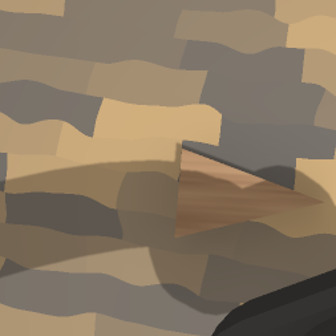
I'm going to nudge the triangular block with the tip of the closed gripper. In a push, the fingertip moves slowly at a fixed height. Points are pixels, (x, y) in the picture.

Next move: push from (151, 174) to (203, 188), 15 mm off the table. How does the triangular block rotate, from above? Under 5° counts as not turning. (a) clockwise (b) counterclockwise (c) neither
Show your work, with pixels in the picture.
In the picture, it goes mostly right.
The center of mass is at (230, 195).
The push's line passes through the center of mass.
Pushing right, through the center of mass, slides it with almost no turn.
Answer: c
